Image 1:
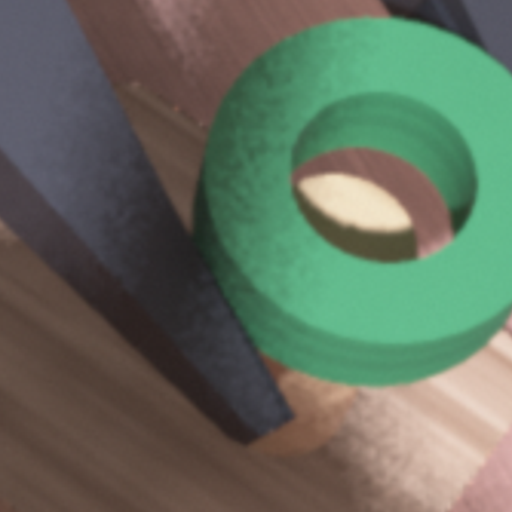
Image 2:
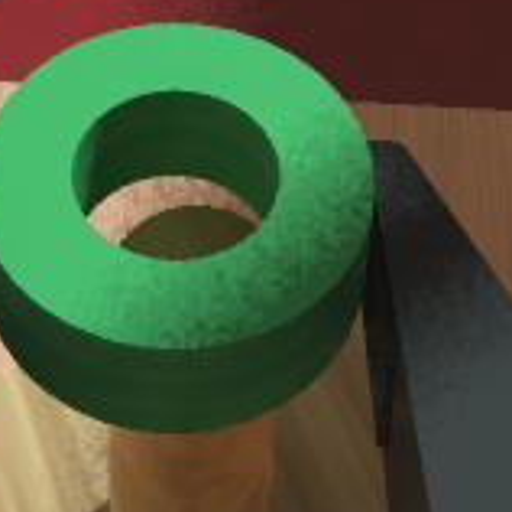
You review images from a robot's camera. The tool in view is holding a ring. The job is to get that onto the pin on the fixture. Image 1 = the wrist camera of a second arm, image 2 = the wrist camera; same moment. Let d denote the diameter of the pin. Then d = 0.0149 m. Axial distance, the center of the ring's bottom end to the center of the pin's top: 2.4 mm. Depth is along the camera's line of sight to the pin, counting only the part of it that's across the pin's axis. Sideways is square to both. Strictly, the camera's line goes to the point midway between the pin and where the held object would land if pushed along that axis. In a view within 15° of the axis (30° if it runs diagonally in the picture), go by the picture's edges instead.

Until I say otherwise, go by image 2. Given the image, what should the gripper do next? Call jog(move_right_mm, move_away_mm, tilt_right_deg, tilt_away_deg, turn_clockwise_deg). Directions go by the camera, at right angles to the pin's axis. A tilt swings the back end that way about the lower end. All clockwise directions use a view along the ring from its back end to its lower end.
jog(2.0, -0.2, 0, 0, 0)

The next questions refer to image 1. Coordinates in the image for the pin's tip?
(338, 247)

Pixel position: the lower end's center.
(361, 228)

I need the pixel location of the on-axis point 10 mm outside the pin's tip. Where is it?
(357, 200)

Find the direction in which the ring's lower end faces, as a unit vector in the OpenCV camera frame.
[-0.04, 0.32, 0.95]

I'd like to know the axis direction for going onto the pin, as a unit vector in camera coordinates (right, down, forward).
[-0.04, 0.32, 0.95]

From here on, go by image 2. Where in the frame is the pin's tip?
(197, 279)

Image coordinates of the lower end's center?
(173, 258)

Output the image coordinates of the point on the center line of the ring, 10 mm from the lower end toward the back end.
(175, 177)

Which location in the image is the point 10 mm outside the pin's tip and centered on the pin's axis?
(200, 200)

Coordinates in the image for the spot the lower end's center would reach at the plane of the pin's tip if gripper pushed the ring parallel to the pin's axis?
(173, 276)

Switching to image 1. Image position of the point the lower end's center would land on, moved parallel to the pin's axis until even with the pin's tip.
(357, 239)
